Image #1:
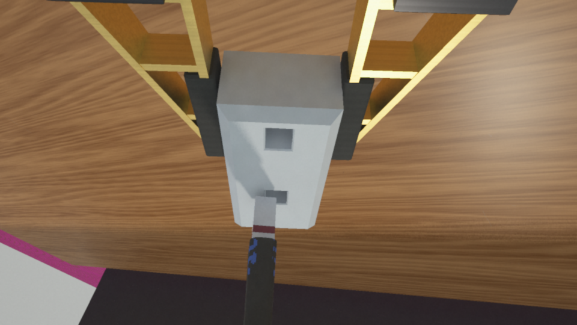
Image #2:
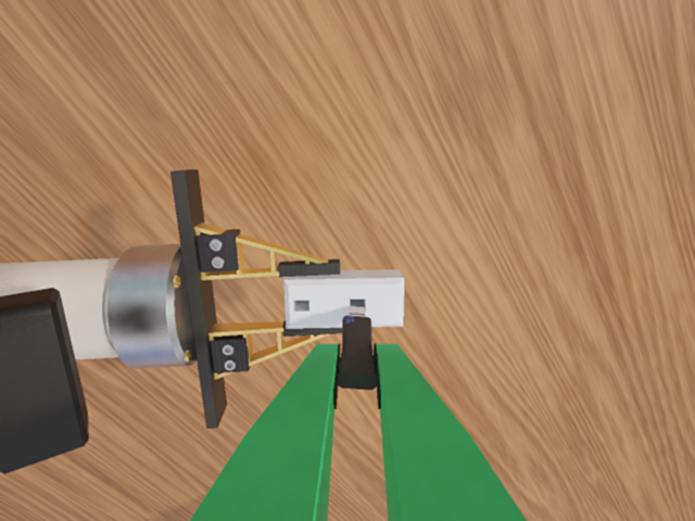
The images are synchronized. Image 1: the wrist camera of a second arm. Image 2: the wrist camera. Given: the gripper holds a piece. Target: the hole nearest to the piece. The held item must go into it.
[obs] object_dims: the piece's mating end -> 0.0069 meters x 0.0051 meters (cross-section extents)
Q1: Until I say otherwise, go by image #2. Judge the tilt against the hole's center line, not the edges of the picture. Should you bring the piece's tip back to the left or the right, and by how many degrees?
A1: The left, 3°
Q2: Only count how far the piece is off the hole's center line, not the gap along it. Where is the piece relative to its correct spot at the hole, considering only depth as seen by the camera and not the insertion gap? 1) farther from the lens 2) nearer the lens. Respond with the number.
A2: 1
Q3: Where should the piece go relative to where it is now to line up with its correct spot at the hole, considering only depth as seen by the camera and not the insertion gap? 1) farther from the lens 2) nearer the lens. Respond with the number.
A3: 2
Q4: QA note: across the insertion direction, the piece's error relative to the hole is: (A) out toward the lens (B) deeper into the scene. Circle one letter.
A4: B
